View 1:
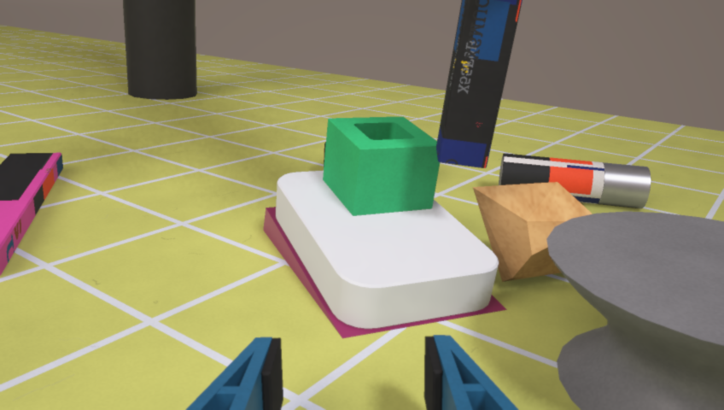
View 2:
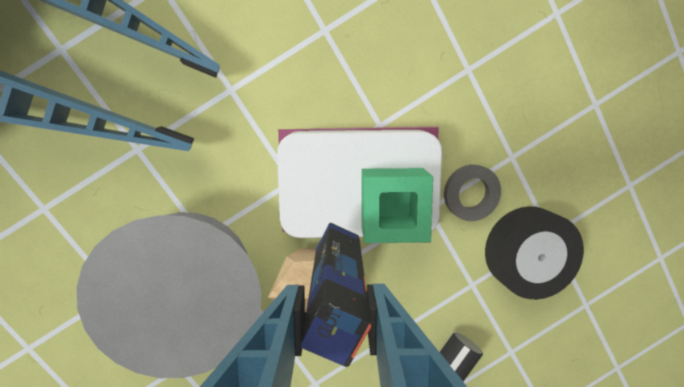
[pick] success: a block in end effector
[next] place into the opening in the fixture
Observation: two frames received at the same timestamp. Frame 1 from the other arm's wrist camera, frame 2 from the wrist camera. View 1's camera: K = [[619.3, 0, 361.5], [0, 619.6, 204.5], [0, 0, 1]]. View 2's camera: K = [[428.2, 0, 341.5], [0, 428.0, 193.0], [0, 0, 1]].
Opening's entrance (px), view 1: x=383, y=130
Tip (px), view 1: x=460, y=157
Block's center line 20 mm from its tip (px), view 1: x=471, y=98
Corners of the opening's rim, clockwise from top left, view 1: x=352, y=123, x=395, y=122, x=416, y=138, x=371, y=140
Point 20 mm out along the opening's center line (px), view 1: x=390, y=75
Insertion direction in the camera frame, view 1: [-0.11, 0.90, 0.43]
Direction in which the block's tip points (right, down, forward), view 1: [-0.11, 0.90, 0.42]
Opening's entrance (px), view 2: x=398, y=210
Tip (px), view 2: x=337, y=243
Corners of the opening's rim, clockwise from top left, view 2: x=379, y=192, x=417, y=191, x=416, y=228, x=378, y=229
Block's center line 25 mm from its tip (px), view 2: x=337, y=264
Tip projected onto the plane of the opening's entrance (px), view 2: x=337, y=242
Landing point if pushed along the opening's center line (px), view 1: x=460, y=157

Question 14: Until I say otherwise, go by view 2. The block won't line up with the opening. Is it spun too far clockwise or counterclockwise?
It's spun 26.4° too far clockwise.

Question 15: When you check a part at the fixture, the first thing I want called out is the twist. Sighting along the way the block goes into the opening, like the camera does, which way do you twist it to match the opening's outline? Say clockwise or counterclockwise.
counterclockwise

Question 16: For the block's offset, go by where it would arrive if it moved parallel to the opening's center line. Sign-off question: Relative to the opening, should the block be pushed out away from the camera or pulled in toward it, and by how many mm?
In toward the camera, 9.4 mm

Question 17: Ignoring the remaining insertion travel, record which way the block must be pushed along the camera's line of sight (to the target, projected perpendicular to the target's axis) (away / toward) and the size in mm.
Toward, 9.4 mm

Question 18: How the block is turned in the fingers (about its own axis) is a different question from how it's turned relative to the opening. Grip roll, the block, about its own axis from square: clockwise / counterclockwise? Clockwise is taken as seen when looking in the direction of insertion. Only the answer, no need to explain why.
Clockwise

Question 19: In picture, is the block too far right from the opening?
No

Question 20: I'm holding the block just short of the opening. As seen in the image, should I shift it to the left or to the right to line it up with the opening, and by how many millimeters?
To the right, 30.3 mm

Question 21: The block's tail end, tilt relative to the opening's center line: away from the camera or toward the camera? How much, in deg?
Away, 0.5 degrees
